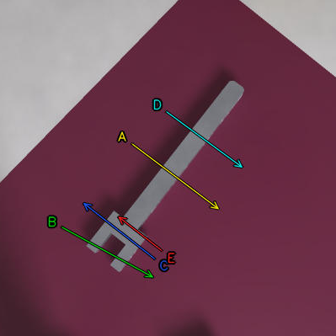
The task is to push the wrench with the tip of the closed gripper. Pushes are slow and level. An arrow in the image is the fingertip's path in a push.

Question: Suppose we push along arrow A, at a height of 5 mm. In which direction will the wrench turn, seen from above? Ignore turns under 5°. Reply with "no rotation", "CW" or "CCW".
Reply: CW
